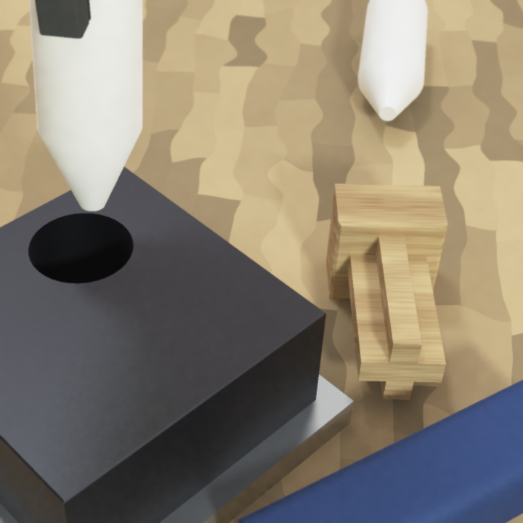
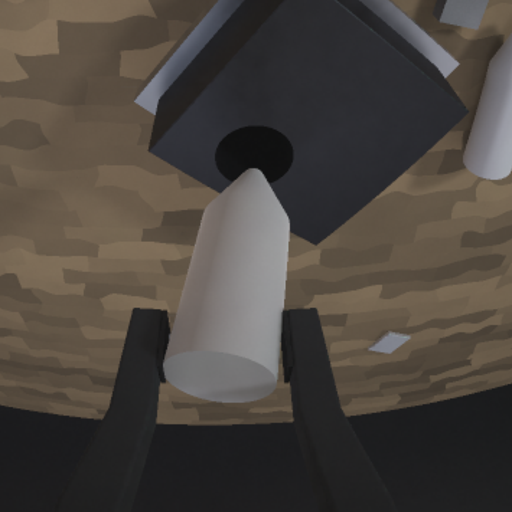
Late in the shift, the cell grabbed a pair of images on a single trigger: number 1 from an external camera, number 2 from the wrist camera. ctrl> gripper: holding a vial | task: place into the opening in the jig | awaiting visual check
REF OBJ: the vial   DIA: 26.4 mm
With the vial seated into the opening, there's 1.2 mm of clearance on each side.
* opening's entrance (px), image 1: [81, 247]
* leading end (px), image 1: [92, 204]
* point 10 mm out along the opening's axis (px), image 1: [78, 219]
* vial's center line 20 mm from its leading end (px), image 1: [90, 138]
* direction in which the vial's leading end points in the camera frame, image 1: [-0.07, 0.81, 0.58]
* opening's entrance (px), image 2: [254, 157]
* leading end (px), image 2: [253, 175]
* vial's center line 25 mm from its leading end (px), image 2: [245, 227]
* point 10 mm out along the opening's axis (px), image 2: [255, 175]
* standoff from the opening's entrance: 15.1 mm
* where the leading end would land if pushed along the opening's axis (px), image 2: [251, 148]
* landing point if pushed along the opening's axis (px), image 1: [96, 245]

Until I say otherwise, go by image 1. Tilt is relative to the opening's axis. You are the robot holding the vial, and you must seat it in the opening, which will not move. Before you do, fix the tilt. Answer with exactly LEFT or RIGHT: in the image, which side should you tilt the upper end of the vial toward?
LEFT

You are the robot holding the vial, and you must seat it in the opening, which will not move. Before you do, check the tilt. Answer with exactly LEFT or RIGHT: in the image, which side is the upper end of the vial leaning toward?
RIGHT

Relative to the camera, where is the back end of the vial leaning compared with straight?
Away from the camera

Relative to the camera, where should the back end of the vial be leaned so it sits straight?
Toward the camera

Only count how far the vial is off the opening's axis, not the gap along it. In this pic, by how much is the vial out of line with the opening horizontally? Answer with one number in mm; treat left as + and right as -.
-4.2 mm

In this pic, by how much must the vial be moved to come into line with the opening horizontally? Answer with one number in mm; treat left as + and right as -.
+4.2 mm

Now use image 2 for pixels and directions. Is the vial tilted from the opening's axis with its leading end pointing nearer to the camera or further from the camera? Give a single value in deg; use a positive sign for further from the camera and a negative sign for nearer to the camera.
1

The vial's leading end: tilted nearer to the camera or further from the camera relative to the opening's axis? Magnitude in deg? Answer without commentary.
1 deg further

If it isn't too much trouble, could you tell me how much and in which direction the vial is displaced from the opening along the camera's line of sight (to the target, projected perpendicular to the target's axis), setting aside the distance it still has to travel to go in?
4.2 mm toward the camera

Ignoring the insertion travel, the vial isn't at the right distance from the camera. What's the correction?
Move it farther from the camera.
